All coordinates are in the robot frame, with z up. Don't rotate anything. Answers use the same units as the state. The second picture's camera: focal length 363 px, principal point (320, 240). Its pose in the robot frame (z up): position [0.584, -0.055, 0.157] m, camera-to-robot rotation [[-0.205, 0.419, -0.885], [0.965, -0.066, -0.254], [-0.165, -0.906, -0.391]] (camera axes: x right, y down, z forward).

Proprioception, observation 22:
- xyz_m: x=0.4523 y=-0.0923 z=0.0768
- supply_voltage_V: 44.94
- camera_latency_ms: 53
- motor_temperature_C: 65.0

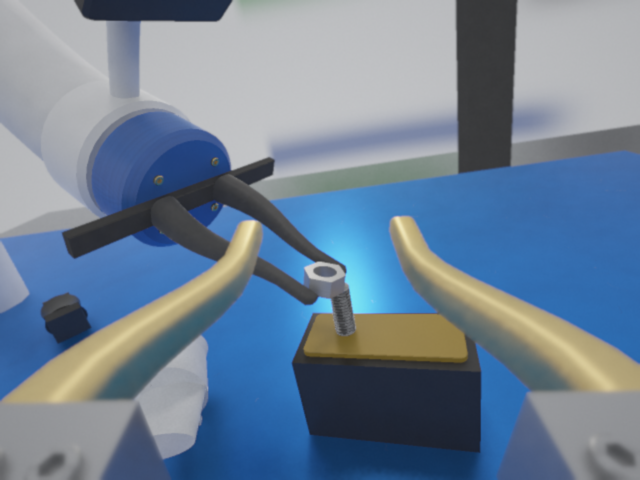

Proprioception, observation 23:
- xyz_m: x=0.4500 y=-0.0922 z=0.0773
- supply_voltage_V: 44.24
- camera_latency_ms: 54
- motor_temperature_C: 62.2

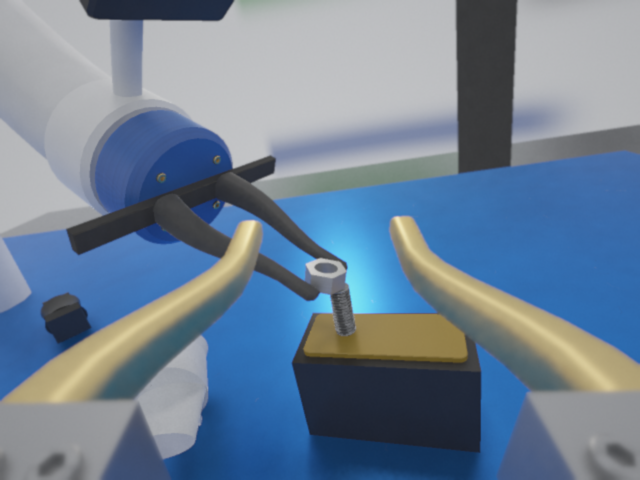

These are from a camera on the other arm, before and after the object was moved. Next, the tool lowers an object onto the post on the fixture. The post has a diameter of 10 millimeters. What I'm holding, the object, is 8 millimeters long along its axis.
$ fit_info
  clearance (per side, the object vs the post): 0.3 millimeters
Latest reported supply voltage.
44.24 V

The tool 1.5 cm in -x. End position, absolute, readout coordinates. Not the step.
x=0.4350 y=-0.0922 z=0.0773

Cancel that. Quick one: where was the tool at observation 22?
x=0.4523 y=-0.0923 z=0.0768

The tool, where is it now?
x=0.4500 y=-0.0922 z=0.0773
